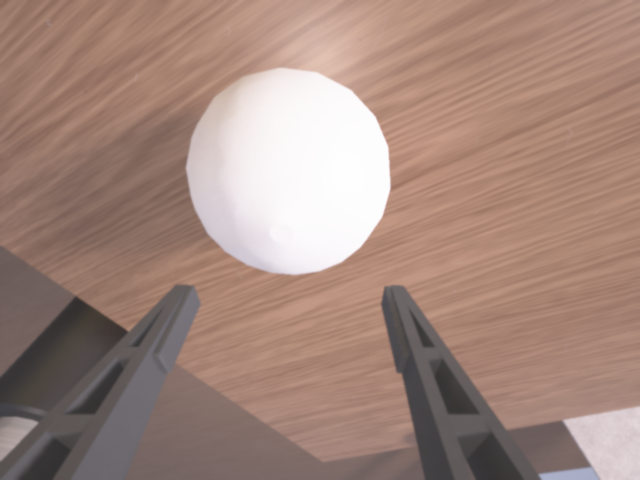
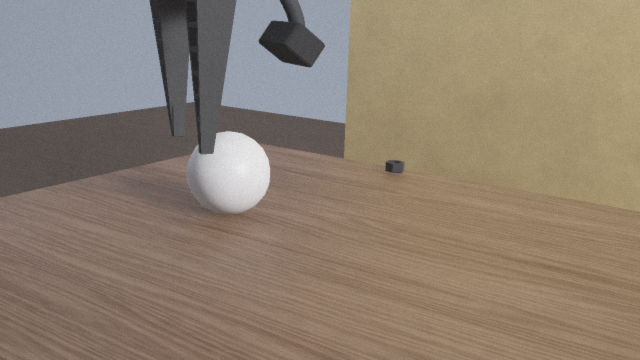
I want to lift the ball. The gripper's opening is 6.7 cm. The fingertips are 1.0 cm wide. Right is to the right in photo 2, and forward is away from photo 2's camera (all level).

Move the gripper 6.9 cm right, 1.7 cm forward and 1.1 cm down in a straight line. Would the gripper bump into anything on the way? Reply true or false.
true
